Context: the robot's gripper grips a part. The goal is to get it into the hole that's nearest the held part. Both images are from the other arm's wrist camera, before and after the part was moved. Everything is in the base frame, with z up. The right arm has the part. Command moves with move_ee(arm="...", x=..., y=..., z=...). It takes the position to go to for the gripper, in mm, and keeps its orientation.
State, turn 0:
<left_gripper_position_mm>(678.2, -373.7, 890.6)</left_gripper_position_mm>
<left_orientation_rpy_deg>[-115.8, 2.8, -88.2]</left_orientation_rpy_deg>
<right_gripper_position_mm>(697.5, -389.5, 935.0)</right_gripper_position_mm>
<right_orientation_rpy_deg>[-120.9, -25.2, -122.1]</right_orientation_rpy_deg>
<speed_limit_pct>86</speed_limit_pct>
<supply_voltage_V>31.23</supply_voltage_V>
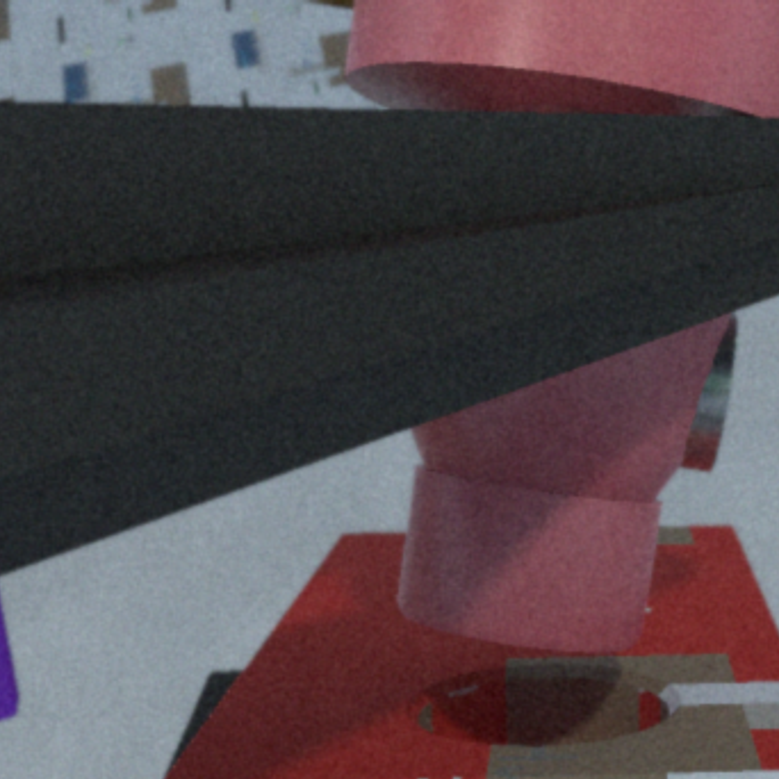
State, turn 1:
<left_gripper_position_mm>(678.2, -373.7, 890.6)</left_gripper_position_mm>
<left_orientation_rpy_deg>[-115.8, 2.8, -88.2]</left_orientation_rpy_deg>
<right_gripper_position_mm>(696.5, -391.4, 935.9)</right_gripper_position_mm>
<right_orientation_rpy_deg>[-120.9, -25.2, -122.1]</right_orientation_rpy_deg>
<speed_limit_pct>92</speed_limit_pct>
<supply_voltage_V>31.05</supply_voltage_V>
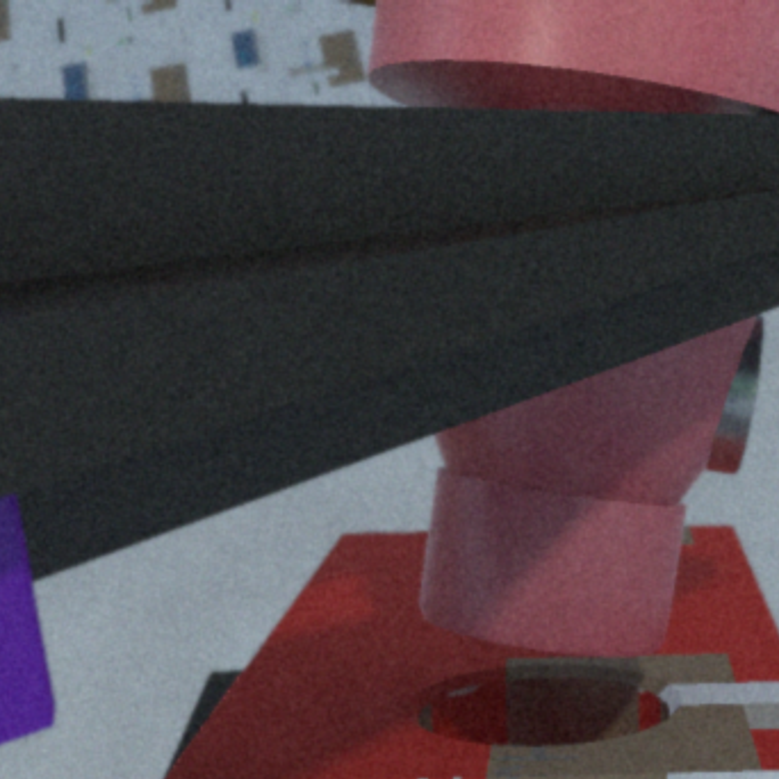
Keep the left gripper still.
move_ee(arm="left", x=678.2, y=-373.7, z=890.6)

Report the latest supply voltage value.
31.05 V
